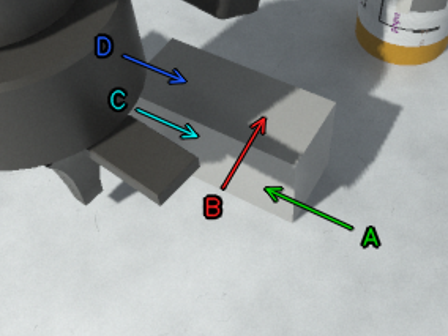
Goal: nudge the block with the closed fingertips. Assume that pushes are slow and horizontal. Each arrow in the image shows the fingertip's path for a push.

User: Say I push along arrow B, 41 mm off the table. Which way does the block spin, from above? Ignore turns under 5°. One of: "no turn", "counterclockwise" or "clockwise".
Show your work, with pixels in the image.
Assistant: The push goes from (223, 187) to (263, 118).
In the image, it goes mostly up.
The center of mass is at (231, 129). Projected to the push's height, it's at (229, 104).
The push's line passes right of the center of mass.
Pushing up, right of the center of mass, turns it counterclockwise.
Answer: counterclockwise
